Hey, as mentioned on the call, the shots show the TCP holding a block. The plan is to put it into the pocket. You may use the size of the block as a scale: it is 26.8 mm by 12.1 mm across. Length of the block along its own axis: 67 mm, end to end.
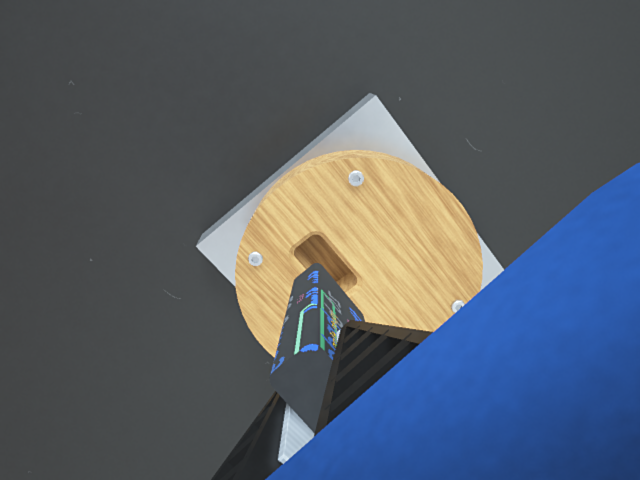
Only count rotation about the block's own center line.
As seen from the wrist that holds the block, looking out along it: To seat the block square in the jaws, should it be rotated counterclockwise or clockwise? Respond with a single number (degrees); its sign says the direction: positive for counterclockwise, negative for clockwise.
4.6
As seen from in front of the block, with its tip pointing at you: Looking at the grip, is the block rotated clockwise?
no
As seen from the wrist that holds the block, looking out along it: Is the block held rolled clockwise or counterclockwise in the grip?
clockwise
